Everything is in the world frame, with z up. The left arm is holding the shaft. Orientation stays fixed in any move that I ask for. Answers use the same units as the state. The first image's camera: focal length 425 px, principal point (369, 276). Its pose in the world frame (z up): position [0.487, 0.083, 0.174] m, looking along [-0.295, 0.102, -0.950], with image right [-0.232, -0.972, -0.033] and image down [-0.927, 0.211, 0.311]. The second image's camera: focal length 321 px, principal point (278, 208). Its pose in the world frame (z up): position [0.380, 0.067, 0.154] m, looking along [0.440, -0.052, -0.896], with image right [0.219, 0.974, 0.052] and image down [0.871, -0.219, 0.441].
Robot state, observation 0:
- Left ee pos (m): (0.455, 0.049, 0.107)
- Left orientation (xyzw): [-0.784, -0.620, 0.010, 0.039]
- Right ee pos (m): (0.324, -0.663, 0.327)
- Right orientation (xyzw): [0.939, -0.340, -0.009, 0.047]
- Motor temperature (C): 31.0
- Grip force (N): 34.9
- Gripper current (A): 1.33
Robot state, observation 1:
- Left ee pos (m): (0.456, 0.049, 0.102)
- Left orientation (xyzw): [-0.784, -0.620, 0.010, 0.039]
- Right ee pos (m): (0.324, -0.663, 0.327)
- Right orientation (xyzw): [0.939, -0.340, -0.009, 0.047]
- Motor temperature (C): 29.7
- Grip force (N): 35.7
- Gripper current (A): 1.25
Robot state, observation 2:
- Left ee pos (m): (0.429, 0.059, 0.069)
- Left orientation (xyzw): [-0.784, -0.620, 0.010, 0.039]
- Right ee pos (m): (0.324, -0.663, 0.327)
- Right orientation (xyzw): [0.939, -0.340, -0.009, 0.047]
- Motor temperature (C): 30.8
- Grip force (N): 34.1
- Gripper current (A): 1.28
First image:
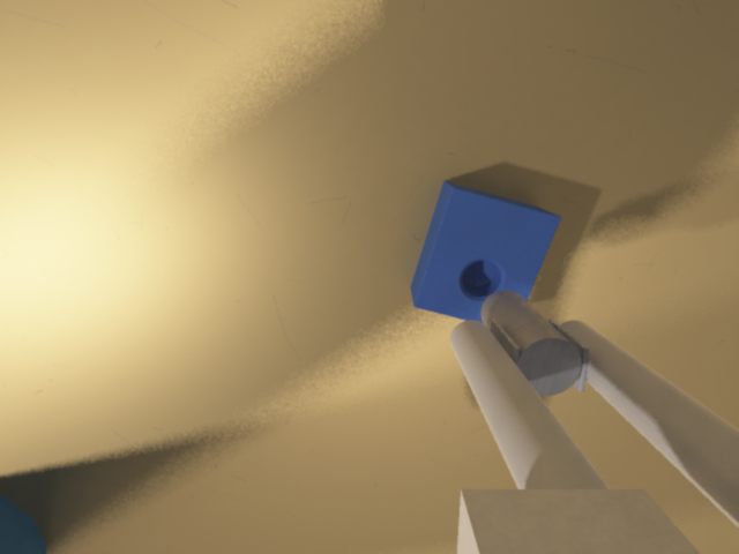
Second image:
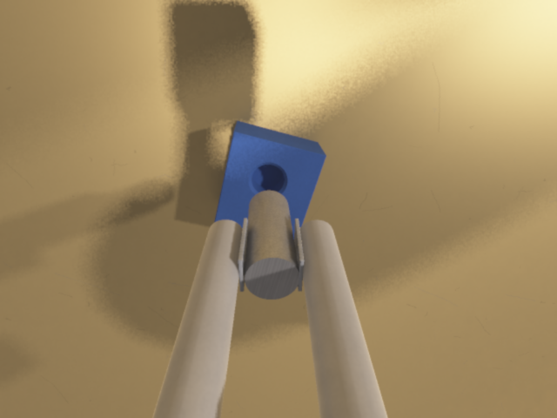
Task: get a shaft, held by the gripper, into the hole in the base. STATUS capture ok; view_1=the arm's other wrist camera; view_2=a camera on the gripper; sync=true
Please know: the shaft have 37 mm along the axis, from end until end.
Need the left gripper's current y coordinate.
0.059
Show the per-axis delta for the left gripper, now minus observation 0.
(-0.026, 0.010, -0.038)
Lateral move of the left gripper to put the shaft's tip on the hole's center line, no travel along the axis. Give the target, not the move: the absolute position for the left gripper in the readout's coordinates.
(0.430, 0.059, 0.069)
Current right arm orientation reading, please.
[0.939, -0.340, -0.009, 0.047]
